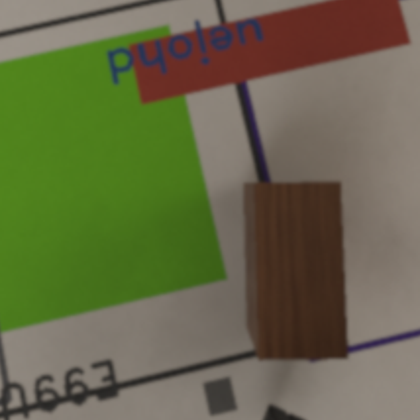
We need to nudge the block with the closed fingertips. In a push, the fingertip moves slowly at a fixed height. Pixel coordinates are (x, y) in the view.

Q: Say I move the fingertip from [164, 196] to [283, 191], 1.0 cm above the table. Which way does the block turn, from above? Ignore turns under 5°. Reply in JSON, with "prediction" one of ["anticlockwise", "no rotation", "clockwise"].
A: {"prediction": "clockwise"}
